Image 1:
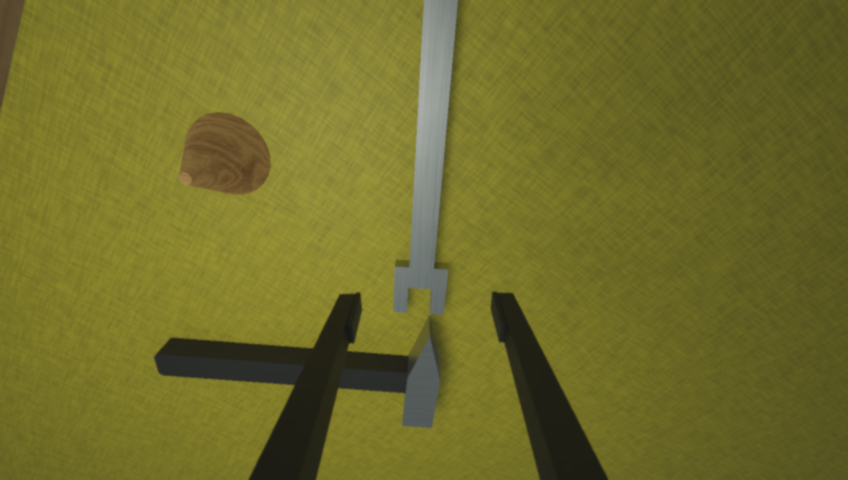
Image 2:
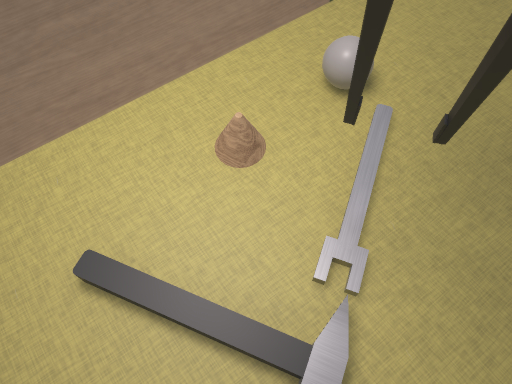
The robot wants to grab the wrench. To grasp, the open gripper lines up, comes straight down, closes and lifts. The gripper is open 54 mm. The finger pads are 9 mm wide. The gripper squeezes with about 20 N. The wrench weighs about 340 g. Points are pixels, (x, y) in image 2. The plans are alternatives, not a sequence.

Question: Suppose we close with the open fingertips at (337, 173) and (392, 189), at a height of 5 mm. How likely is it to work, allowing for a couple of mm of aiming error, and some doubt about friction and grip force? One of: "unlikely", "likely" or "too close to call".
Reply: likely

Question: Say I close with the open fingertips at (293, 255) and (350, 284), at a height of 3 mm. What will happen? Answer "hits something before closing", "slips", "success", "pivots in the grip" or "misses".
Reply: hits something before closing

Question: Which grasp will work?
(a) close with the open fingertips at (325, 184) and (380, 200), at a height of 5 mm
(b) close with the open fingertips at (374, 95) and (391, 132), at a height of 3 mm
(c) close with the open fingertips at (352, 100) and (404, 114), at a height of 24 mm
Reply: (a)

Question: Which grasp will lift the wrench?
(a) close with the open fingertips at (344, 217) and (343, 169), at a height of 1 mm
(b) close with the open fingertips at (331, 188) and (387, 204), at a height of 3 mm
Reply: (b)

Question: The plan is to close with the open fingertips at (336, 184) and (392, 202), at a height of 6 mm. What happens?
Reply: It's held firmly, and lifts cleanly.
